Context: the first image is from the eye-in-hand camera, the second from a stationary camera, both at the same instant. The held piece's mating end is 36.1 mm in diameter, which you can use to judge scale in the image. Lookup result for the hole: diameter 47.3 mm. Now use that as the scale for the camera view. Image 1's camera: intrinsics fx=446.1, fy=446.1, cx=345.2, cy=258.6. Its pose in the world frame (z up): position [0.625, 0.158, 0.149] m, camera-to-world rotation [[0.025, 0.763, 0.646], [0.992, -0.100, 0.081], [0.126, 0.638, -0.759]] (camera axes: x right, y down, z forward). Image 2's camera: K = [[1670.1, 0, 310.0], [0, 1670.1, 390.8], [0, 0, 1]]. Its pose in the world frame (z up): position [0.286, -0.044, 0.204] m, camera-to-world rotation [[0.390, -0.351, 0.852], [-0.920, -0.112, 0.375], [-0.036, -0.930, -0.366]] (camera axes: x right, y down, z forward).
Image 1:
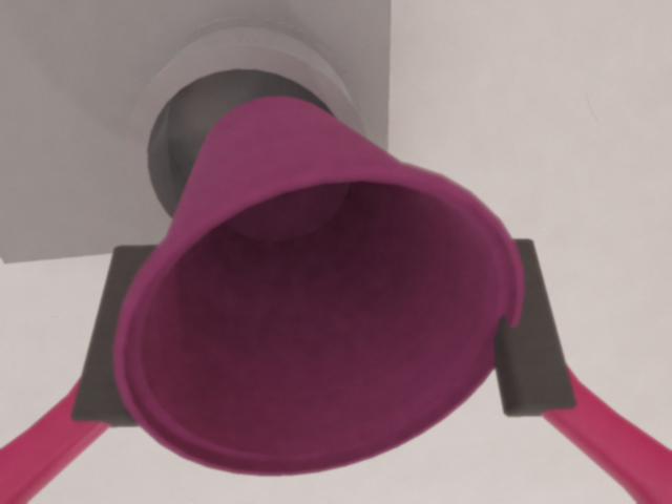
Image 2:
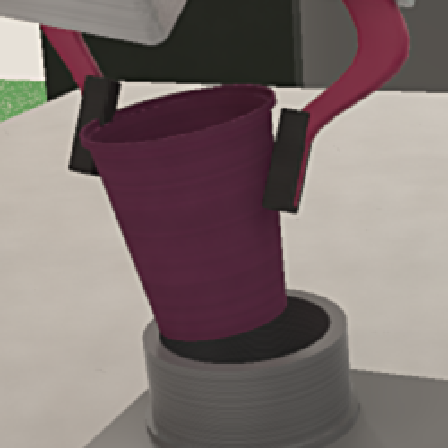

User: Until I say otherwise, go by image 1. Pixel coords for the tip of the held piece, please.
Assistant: [279, 176]
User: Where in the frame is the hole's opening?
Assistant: [253, 174]
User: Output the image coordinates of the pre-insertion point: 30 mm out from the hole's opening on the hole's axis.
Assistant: [246, 243]
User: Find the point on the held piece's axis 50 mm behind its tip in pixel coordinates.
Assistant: [326, 319]
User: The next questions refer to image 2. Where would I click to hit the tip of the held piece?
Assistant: [222, 314]
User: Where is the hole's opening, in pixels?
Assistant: [244, 327]
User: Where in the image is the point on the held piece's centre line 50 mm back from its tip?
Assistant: [183, 140]
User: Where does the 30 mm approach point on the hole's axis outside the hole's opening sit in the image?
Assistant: [235, 224]
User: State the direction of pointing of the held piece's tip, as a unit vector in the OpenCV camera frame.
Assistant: [0.19, 0.91, 0.38]
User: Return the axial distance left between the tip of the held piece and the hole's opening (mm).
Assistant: 3.3 mm
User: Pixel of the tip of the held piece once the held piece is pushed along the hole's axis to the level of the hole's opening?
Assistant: [223, 325]
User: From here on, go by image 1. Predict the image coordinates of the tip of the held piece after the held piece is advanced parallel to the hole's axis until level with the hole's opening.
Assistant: [279, 170]
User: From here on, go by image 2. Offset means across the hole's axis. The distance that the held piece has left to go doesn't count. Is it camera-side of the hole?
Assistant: No.
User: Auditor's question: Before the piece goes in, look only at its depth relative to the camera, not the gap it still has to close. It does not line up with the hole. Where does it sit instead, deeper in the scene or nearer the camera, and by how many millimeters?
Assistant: Deeper in the scene, 2.3 mm
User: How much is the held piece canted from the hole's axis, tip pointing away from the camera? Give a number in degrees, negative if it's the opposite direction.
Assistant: -4
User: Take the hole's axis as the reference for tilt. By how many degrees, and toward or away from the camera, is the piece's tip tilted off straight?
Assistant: 4 degrees, toward the camera.
